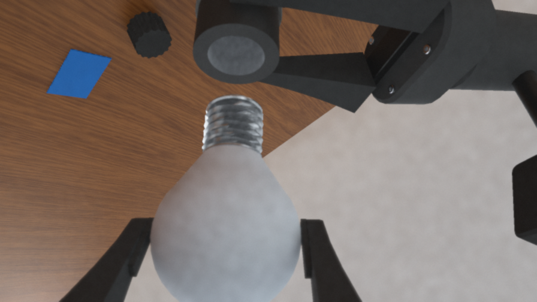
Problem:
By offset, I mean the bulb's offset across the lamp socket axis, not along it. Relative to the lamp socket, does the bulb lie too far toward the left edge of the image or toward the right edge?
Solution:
It lies too far toward the right edge.
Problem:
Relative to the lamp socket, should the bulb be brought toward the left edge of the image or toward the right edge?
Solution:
It should be brought toward the left edge.
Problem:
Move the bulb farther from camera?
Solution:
No
